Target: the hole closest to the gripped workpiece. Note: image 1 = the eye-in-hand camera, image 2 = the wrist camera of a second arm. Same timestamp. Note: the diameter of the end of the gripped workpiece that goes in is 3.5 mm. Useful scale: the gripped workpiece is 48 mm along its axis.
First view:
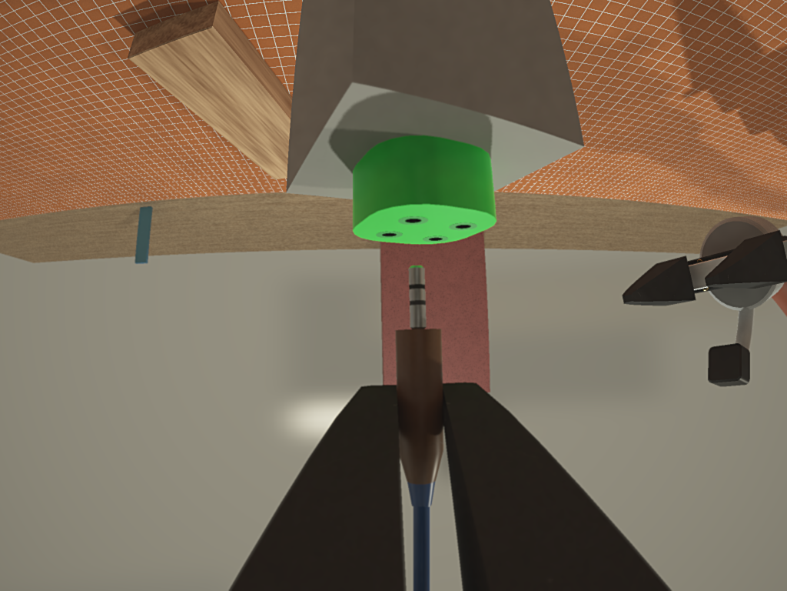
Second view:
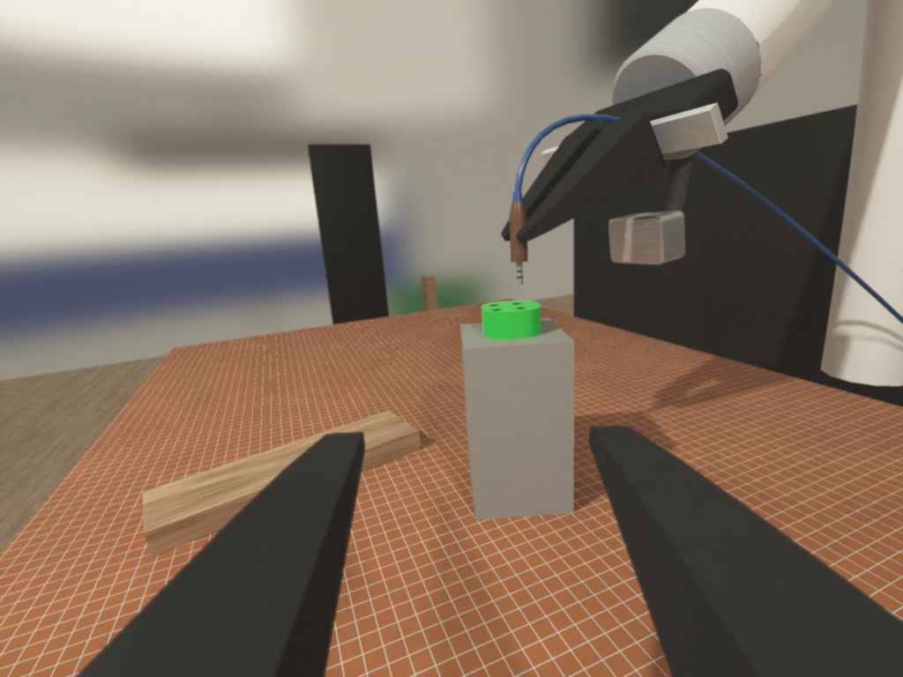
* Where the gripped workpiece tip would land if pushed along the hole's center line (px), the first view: (414, 217)
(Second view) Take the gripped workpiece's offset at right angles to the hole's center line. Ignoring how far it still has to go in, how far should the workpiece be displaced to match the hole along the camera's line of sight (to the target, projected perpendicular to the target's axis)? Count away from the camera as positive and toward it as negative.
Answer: -1.3 mm
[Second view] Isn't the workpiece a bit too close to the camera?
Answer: No
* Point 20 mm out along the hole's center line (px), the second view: (515, 270)
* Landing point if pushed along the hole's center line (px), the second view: (520, 303)
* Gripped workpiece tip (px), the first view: (416, 266)
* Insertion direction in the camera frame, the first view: [-0.02, -0.99, 0.11]
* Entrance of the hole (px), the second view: (516, 303)
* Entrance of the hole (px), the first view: (413, 220)
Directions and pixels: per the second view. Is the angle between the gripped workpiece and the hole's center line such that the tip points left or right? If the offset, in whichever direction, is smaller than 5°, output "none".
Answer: none
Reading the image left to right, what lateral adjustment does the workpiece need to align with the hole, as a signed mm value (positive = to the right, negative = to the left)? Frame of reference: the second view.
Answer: -2.3 mm
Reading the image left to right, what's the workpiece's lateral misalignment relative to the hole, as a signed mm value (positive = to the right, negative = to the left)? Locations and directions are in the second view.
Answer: +2.3 mm
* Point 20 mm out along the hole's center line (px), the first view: (415, 306)
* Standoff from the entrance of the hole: 11.3 mm
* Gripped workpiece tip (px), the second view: (519, 284)
